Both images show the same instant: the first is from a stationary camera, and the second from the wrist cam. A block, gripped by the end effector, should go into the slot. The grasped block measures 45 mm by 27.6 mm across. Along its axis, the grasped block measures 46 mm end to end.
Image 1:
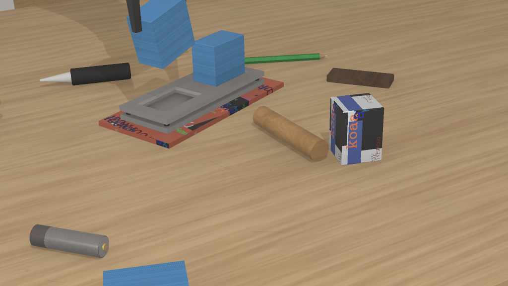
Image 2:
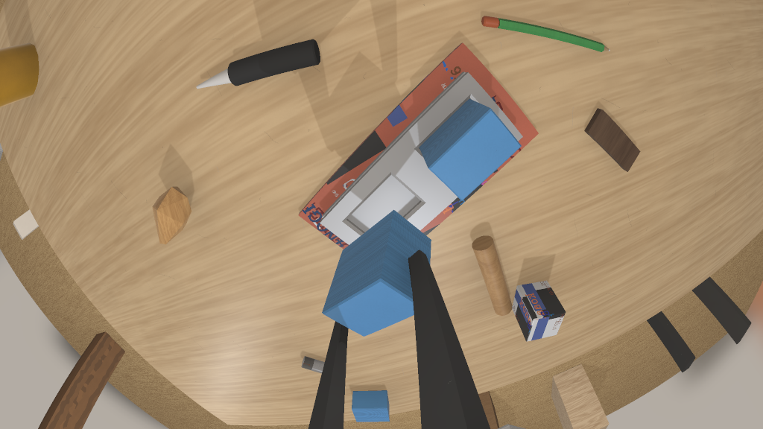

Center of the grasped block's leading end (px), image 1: (167, 53)
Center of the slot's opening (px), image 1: (170, 98)
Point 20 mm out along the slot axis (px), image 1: (168, 77)
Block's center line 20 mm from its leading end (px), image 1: (162, 33)
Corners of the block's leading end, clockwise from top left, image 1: (140, 63), (171, 39), (194, 44), (163, 69)
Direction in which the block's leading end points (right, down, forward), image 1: [0.15, 0.79, 0.60]
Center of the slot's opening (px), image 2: (383, 212)
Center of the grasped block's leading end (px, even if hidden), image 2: (385, 244)
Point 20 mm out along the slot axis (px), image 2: (383, 226)
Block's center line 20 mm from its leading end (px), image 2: (379, 271)
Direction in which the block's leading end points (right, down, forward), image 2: [0.15, -0.62, 0.77]
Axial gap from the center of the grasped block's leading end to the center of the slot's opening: 42 mm
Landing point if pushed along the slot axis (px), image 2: (384, 210)
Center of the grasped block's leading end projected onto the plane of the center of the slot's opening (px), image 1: (171, 98)
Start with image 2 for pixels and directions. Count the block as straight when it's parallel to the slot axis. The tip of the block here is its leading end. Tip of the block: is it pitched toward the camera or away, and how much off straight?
Toward, 11°
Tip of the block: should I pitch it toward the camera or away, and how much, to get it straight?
Away, 11°
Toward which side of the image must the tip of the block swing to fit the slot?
Left
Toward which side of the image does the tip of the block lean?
Right
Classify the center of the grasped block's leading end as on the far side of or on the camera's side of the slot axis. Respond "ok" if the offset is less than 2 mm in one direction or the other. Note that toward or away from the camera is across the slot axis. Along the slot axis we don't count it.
ok
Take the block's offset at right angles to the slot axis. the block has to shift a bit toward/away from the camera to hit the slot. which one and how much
away, 1 mm
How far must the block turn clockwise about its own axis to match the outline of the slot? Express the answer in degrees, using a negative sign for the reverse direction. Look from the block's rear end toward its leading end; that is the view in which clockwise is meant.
1
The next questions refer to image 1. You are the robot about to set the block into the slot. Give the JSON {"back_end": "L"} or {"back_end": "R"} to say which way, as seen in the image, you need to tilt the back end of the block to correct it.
{"back_end": "R"}
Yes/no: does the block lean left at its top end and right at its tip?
yes
